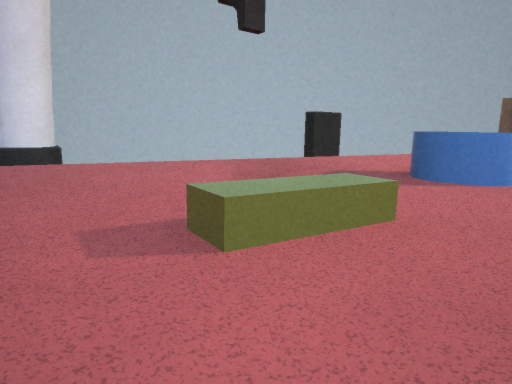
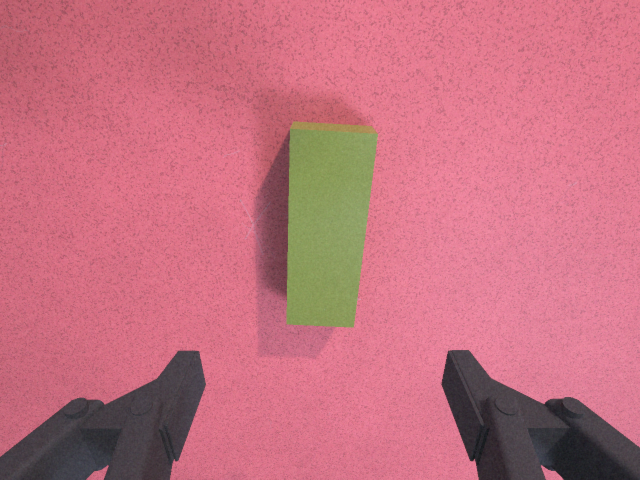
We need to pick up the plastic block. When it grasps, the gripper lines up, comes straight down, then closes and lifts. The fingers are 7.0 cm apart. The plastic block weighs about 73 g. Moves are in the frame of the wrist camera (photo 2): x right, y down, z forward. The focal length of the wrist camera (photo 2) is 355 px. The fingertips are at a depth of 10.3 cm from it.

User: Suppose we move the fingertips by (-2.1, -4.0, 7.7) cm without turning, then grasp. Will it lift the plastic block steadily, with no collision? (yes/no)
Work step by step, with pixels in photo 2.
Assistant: Open fingertips: (212, 234) and (349, 233)
Their height above the table: 1.2 cm
Way in: a finger hits the plastic block at (353, 229).
Answer: no
